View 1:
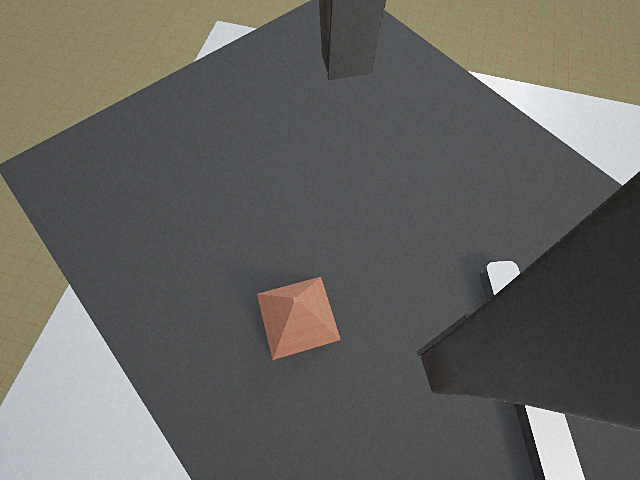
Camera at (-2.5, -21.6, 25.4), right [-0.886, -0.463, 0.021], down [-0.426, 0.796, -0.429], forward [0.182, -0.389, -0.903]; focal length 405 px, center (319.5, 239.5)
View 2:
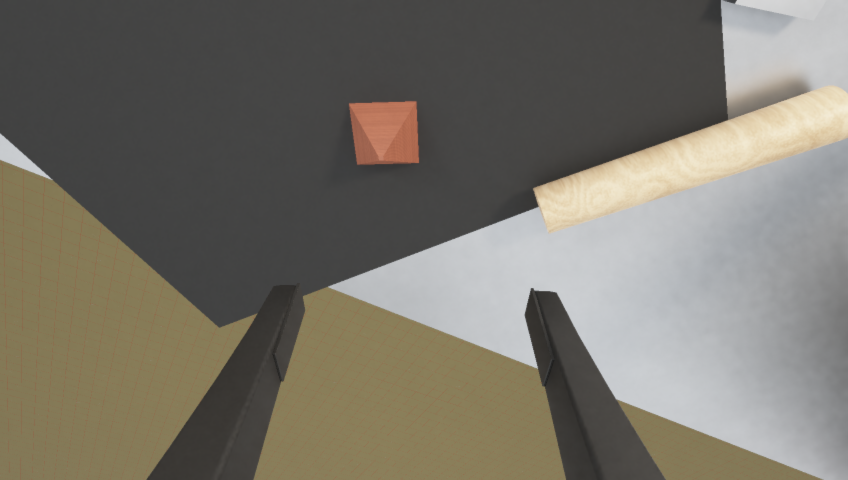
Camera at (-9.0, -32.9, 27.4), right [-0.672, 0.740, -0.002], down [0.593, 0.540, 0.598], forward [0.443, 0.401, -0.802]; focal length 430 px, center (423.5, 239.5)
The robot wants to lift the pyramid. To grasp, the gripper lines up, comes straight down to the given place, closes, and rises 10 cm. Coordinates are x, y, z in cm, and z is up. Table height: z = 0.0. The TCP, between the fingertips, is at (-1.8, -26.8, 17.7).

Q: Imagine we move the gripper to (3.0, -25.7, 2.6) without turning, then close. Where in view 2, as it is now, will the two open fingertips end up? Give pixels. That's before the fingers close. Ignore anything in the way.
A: (329, 180) and (436, 183)

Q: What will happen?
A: The fingers miss it, and close on air.
